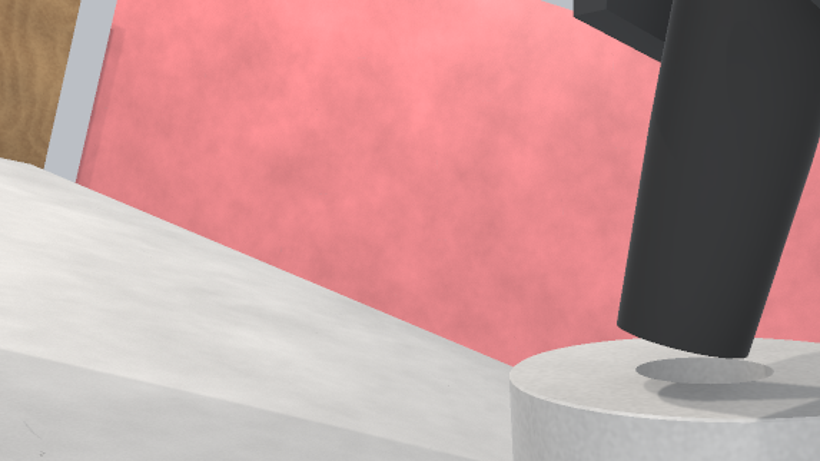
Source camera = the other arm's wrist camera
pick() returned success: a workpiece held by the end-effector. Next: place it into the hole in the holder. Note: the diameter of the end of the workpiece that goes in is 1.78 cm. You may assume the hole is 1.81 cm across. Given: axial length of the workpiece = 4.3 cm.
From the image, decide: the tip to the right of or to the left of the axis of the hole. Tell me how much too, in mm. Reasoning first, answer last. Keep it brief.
Tip at [682, 338], hole at [704, 369]
Gap along the axis ≈ 5.7 mm
Pushed straight in, it lands at [682, 387]
Its miss has a component of 21.8 px to the left
Scale that way ≈ 8.09 px/mm
Offset = 21.8 / 8.09 = 2.7 mm
So: Left, 2.7 mm
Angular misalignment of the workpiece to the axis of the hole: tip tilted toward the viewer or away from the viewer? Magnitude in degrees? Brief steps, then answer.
If it were straight, the workpiece would be seen about 82° from end-on
It's seen about 81° from end-on
Its rear end leans 82 - 81 = 1° toward the viewer, so its tip points away from the viewer
So: Away, 1 degree
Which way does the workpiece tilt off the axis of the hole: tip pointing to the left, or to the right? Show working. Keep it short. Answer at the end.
Tip at [682, 338]
30 mm back along its center line: [751, 60]
If it were straight, that would be at [685, 53]
The difference has a component of 65.7 px to the right
At about 9.64 px/mm, that's 65.7 / 9.64 = 6.8 mm
Its rear end leans asin(6.8 / 30) = 13° that way, so its tip points to the left
So: Left
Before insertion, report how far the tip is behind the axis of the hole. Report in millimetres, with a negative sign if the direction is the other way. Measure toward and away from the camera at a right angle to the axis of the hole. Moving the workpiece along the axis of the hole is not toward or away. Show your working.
Tip at [682, 338], hole at [704, 369]
Gap along the axis ≈ 5.7 mm
Pushed straight in, it lands at [682, 387]
Its miss has a component of 18.3 px toward the viewer
Scale that way ≈ 1.64 px/mm
Offset = 18.3 / 1.64 = 11.2 mm
So: -11.2
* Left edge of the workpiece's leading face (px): [617, 322]
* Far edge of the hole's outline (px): [703, 357]
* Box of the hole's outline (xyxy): [636, 357, 773, 383]
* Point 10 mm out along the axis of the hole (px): [705, 292]
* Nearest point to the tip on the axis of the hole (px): [705, 326]
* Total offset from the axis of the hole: 11.4 mm
